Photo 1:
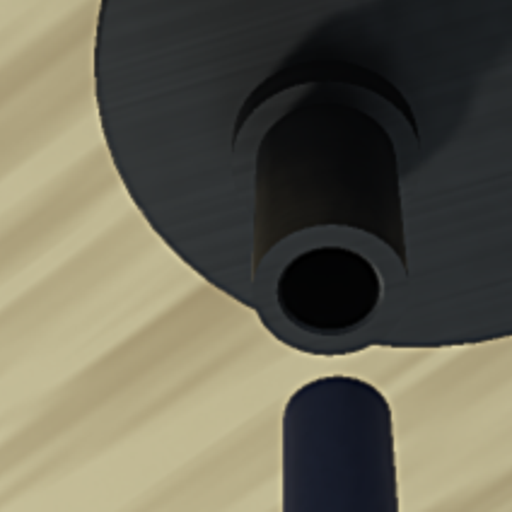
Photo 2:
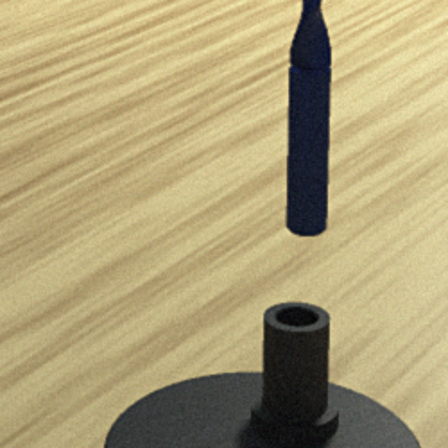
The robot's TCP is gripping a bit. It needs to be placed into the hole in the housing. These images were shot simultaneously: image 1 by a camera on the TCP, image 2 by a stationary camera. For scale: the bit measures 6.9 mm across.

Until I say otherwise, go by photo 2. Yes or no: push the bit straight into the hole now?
No. Move the bit 1.3 mm to the left and 3.2 mm further from the camera. Then slide it straight in.
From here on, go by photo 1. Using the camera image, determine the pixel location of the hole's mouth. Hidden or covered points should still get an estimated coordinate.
(330, 291)
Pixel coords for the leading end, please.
(336, 412)
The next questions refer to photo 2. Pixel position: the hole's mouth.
(296, 316)
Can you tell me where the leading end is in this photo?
(306, 230)
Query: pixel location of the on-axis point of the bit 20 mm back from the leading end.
(308, 118)
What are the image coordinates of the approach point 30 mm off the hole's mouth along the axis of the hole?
(300, 155)
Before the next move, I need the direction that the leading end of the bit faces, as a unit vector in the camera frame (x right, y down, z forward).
[0.02, 0.96, 0.29]
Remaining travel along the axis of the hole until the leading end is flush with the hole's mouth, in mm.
17.7 mm
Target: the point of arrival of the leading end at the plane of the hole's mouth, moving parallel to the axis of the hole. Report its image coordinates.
(304, 325)
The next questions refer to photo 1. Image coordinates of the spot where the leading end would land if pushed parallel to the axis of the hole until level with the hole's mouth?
(331, 251)
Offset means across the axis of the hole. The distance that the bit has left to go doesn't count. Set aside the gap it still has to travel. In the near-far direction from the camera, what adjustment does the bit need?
Move it farther from the camera.
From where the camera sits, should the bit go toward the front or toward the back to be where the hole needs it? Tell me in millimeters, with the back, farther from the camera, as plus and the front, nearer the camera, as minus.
+3.4 mm
